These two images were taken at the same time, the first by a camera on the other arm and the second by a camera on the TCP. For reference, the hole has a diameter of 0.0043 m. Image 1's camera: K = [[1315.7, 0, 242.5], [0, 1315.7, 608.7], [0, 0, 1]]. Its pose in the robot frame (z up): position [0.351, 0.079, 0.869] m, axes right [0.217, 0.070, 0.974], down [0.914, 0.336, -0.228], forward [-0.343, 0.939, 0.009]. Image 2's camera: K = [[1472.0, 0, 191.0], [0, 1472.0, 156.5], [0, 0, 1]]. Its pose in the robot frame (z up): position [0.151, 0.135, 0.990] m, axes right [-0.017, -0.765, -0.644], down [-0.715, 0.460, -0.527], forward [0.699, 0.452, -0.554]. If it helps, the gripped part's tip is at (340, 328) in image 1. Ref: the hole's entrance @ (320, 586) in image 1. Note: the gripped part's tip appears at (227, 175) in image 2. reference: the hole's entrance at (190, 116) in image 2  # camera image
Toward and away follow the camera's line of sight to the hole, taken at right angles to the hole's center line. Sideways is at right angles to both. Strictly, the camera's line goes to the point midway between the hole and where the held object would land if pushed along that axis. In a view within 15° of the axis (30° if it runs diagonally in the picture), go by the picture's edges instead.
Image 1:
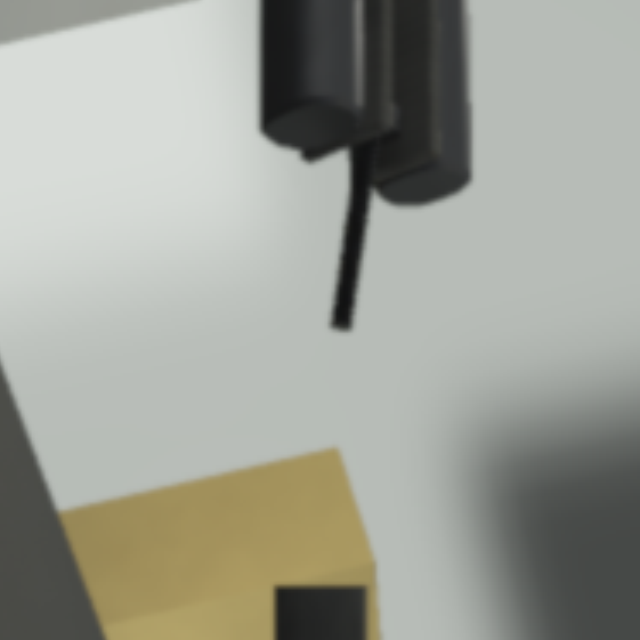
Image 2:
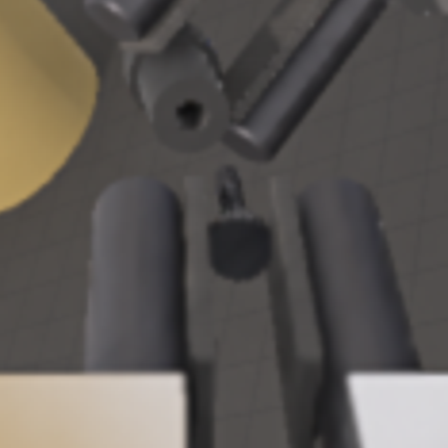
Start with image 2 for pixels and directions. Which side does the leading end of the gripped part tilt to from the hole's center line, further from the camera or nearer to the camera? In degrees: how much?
Further, 7°
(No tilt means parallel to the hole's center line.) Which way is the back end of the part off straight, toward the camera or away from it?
Toward the camera, by 7°.
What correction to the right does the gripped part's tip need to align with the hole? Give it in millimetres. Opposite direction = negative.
-1.4
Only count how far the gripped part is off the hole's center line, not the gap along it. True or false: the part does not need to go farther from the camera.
False
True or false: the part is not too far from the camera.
True
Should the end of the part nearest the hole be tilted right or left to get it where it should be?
left
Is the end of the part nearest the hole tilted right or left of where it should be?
right
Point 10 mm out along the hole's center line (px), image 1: (320, 501)
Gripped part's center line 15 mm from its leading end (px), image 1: (359, 200)
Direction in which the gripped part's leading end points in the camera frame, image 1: [-0.14, 0.99, 0.00]
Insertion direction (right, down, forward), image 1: [0.00, 1.00, 0.02]
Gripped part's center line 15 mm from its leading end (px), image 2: (233, 216)
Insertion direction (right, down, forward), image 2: [-0.14, -0.37, 0.92]
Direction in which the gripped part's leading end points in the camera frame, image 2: [-0.03, -0.28, 0.96]
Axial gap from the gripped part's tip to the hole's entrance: 29.8 mm
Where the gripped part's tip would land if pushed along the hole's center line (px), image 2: (192, 93)
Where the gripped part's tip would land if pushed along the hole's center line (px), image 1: (340, 586)
